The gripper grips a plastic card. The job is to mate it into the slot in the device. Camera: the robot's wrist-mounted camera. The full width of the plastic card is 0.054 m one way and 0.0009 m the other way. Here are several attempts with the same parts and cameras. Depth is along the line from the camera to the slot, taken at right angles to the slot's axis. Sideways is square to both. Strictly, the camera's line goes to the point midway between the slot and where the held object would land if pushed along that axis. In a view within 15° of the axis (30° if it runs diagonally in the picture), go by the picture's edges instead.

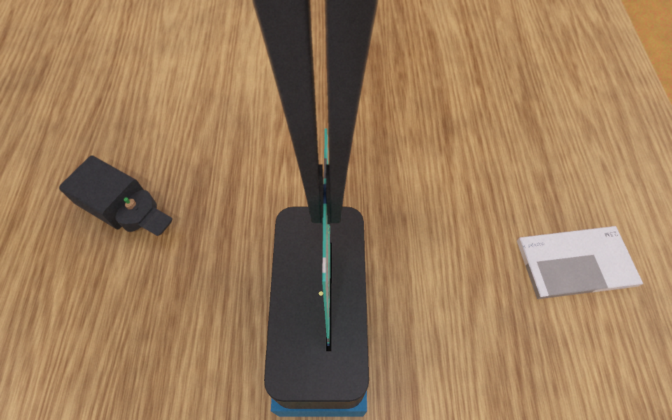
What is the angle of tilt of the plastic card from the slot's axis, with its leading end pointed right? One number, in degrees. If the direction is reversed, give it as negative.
0
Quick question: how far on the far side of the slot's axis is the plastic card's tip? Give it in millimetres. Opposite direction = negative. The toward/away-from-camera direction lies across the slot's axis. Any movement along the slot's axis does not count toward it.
0.0
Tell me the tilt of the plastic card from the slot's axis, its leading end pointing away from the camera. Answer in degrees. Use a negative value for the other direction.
0
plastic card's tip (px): (328, 287)
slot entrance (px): (329, 293)
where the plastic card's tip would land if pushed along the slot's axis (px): (329, 293)

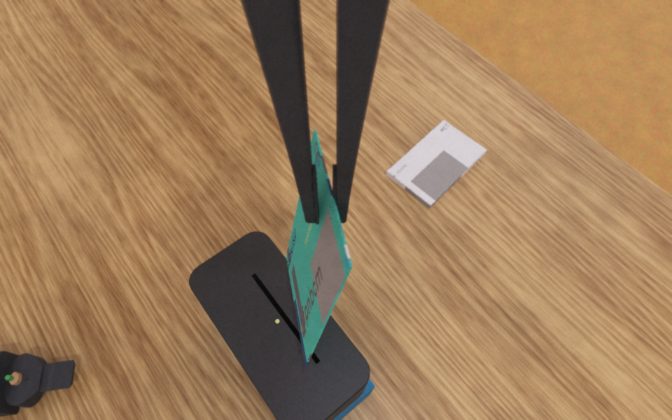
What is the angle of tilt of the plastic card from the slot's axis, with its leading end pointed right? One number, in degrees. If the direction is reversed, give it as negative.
-14
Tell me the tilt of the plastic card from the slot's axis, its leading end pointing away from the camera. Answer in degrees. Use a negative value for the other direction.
-4
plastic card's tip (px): (295, 307)
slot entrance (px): (284, 316)
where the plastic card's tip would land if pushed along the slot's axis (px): (298, 316)
